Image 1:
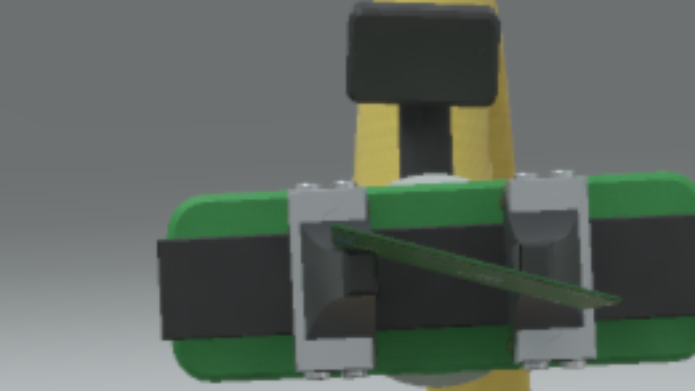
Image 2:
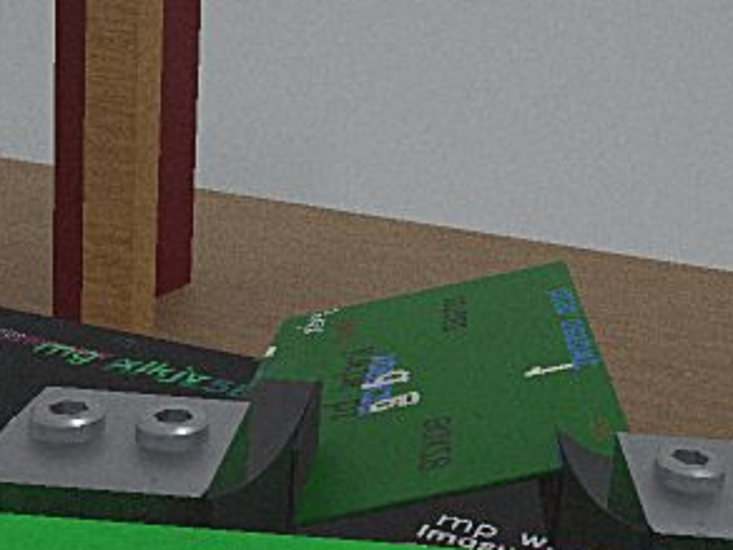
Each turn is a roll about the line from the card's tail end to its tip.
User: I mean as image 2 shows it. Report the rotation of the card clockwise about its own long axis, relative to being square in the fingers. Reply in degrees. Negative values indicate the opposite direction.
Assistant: -17

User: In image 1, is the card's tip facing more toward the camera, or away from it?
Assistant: Toward

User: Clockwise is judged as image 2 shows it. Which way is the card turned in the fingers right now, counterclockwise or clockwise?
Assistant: Counterclockwise

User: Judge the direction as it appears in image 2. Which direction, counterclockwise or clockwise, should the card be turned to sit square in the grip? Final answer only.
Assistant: Clockwise

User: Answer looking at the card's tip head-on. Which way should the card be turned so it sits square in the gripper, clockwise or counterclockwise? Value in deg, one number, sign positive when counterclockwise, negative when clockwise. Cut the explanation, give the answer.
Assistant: 17
